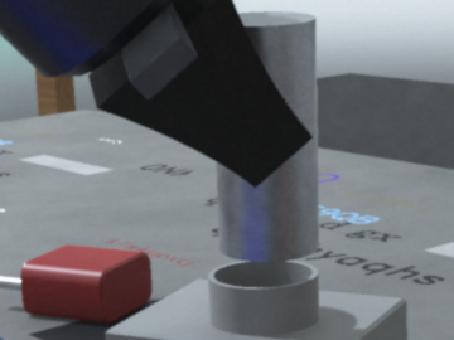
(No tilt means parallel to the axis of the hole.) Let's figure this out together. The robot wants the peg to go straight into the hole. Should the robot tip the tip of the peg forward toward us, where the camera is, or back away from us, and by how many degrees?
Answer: Forward toward us, 2.7 degrees.
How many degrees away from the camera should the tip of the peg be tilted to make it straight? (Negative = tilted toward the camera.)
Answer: -2.7°
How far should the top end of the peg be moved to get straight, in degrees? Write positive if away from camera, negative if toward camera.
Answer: +2.7°
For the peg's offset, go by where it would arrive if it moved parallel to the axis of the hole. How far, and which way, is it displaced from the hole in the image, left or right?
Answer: 1.8 mm right
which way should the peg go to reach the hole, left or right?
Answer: left
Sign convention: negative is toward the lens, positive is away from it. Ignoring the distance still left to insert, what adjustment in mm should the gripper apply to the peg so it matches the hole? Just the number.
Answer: 14.4
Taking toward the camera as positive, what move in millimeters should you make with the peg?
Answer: -14.4 mm
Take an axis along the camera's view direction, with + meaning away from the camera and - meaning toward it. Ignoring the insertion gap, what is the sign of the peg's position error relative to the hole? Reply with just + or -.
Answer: -
